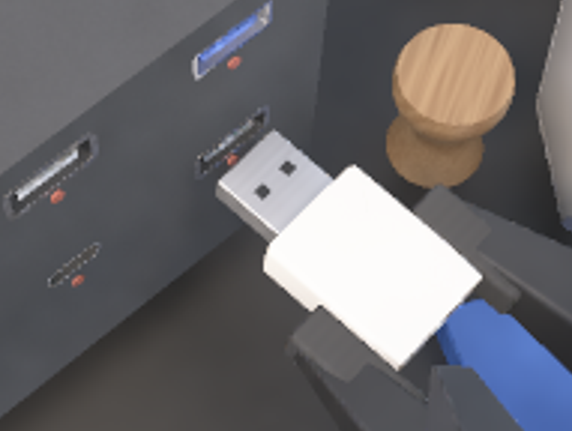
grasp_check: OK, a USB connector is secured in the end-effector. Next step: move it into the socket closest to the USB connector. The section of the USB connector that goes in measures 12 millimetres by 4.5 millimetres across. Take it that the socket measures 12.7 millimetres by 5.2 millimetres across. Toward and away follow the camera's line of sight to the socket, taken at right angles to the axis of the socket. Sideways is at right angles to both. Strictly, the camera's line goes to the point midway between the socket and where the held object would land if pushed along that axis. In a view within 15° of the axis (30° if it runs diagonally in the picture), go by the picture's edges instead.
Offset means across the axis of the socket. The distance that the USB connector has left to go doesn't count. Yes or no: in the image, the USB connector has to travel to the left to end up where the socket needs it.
No

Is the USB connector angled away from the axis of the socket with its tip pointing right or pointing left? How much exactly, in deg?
5 degrees left

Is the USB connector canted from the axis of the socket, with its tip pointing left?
yes

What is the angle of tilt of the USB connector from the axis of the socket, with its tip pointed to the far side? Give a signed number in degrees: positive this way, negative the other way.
-6

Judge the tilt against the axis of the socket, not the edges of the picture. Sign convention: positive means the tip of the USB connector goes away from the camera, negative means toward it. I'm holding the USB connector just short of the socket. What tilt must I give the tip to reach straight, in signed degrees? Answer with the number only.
6

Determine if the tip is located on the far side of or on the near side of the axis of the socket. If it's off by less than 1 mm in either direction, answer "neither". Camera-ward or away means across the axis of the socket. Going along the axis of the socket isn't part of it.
near side
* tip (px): (243, 161)
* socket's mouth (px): (232, 142)
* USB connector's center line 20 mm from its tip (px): (348, 251)
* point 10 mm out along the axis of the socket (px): (276, 188)
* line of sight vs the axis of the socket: 69 degrees
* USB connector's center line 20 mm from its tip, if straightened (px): (338, 258)
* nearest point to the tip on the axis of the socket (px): (258, 169)
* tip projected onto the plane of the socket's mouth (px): (216, 133)
